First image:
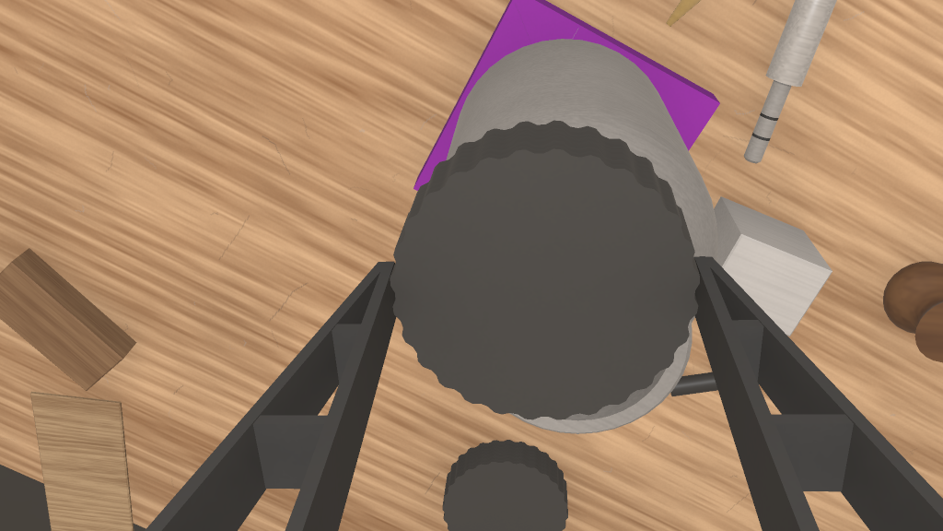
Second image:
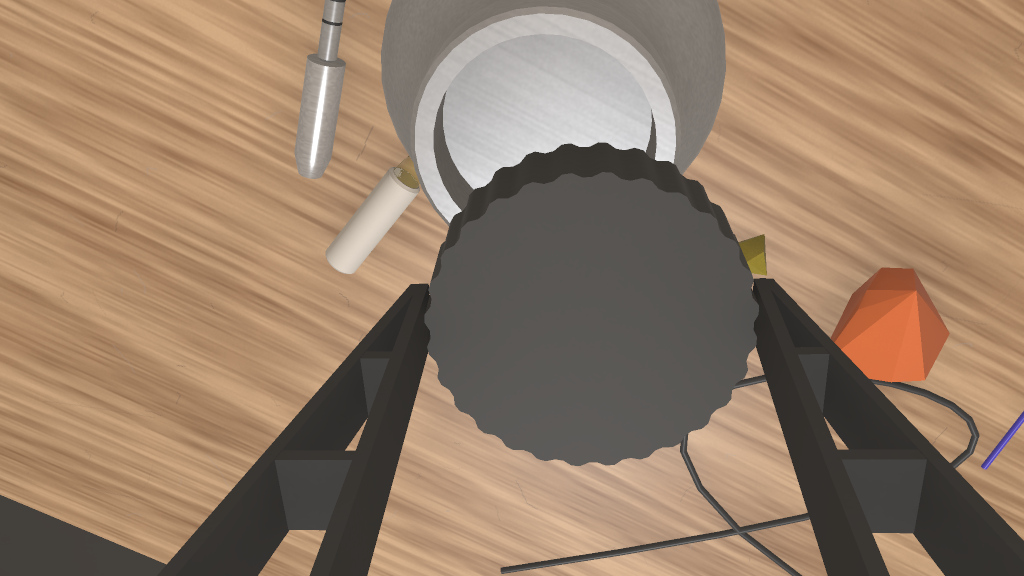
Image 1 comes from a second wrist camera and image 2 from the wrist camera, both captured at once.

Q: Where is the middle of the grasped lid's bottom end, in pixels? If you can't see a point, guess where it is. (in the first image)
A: (543, 257)

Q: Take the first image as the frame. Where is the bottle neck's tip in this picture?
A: (578, 344)

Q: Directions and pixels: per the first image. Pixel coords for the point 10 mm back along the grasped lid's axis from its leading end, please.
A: (542, 281)

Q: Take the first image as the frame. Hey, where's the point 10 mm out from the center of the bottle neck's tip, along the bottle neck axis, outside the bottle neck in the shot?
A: (581, 369)

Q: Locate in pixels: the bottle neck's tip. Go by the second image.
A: (544, 146)

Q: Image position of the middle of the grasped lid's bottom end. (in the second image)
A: (587, 289)

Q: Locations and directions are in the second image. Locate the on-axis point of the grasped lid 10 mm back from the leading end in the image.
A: (589, 316)

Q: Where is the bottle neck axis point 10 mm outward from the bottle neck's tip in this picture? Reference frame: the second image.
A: (542, 166)

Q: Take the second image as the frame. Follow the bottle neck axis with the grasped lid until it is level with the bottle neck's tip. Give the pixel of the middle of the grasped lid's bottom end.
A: (587, 269)

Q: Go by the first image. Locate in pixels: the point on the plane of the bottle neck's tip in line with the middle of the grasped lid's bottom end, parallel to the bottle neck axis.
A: (543, 240)

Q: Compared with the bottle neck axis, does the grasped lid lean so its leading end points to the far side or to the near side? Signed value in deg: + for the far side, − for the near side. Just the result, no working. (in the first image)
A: -2

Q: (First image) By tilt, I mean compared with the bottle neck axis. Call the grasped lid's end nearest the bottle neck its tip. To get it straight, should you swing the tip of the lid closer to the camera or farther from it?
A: farther

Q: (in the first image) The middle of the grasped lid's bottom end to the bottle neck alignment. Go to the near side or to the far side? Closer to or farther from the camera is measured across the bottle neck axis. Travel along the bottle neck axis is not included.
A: far side

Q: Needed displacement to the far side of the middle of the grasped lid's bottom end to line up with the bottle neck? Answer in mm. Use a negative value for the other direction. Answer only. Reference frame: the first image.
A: +24.4

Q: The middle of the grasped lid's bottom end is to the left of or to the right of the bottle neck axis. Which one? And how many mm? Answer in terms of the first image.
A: 6.0 mm left

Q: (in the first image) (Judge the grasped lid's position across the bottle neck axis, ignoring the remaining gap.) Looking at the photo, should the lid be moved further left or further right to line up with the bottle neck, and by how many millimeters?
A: Further right, 6.0 mm
